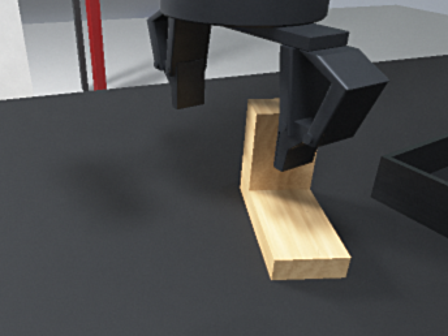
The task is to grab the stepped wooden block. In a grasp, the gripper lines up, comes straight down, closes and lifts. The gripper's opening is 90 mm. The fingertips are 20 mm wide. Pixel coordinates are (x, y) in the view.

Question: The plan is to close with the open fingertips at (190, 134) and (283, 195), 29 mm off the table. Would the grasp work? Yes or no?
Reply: No
